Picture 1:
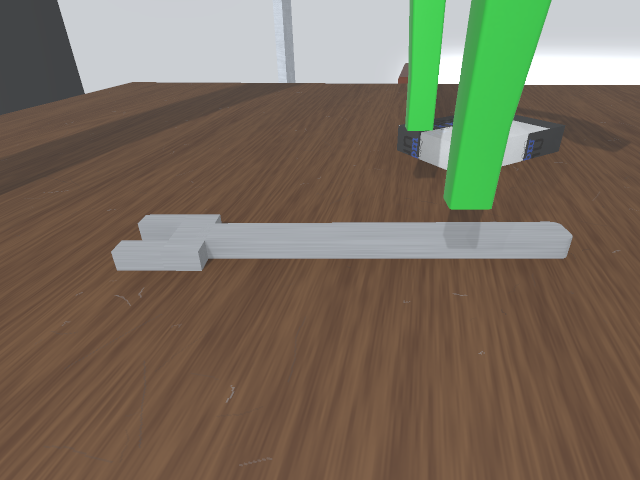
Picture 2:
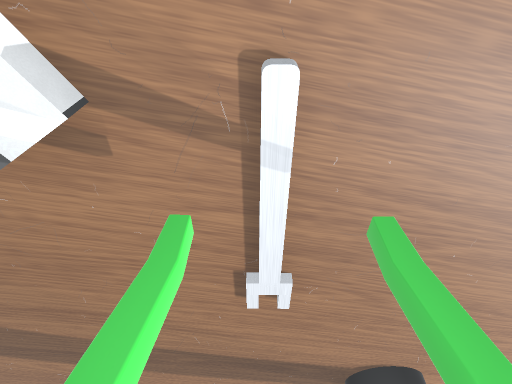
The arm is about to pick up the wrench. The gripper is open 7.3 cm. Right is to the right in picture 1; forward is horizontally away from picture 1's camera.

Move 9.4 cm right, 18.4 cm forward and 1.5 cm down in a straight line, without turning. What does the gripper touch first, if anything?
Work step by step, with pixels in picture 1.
Path of the gripper's tip: [437, 156] to [497, 97]
Height above the table: 4.0 cm to 2.5 cm
Nothing is in the way.
Answer: Nothing
